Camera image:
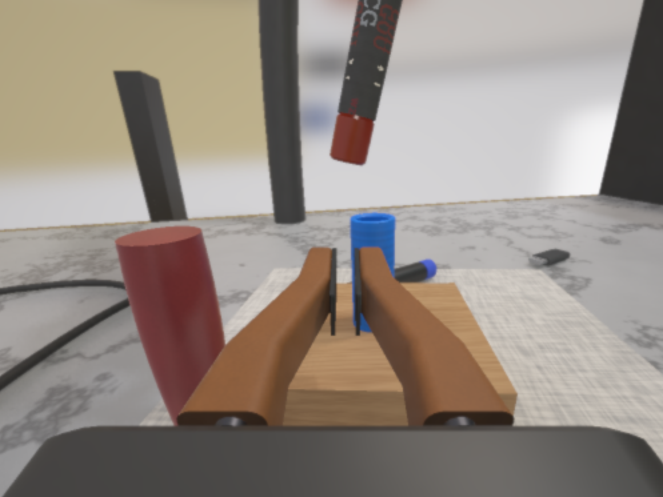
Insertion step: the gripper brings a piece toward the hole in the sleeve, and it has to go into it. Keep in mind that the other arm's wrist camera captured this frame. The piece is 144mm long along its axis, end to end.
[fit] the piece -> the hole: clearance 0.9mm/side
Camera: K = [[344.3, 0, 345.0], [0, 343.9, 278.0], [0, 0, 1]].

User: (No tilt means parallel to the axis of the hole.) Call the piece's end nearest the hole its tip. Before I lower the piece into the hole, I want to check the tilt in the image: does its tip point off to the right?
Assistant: No
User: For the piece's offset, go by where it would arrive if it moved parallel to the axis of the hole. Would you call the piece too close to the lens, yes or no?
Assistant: Yes
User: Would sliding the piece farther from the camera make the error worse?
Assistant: No
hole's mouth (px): (372, 217)
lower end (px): (347, 162)
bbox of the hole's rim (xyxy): [355, 213, 389, 220]
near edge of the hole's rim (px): (373, 220)
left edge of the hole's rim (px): (355, 217)
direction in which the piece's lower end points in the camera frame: [-0.21, 0.91, 0.37]
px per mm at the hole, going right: 2.3
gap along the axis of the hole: 24.6 mm
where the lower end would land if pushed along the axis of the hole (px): (349, 232)
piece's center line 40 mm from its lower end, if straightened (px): (342, 21)
